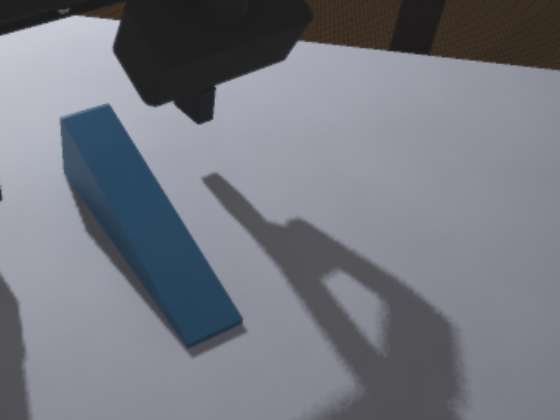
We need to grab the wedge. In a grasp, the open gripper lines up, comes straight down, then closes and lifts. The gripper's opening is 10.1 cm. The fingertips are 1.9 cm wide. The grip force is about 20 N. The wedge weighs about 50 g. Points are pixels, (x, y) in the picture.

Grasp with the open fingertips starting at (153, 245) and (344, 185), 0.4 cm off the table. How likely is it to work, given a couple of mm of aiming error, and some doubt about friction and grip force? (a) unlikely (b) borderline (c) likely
a
